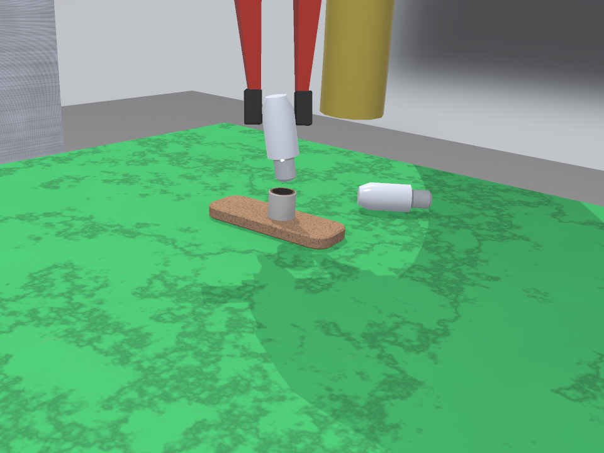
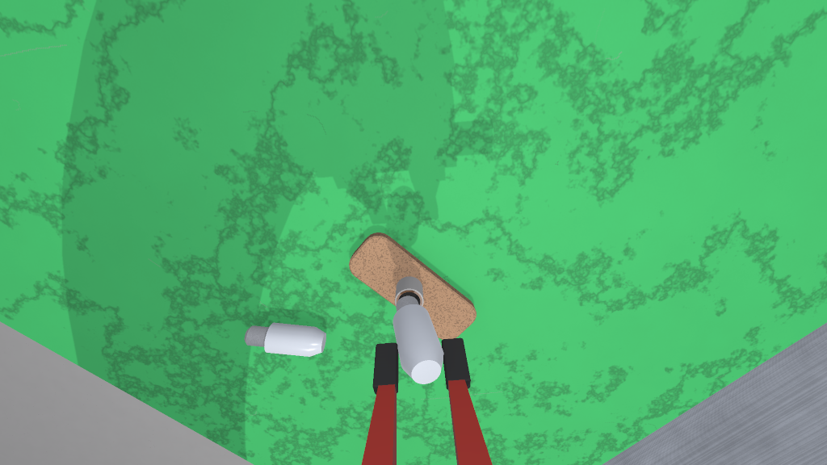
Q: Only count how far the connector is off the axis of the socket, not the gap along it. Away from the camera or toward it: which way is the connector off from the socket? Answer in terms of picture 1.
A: toward

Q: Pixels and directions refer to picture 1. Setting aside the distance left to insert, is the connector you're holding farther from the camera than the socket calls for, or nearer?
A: Nearer

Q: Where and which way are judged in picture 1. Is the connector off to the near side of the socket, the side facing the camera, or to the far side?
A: near

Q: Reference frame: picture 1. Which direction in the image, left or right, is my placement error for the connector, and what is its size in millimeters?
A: Right, 2 mm

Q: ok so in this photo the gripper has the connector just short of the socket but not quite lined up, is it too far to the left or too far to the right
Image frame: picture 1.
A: too far to the right

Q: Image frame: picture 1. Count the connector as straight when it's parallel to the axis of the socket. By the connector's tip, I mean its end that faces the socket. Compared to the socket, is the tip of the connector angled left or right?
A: Right.

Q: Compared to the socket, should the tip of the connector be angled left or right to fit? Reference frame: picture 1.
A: Left.

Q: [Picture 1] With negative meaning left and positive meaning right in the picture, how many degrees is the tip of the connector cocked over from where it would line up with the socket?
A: 10°
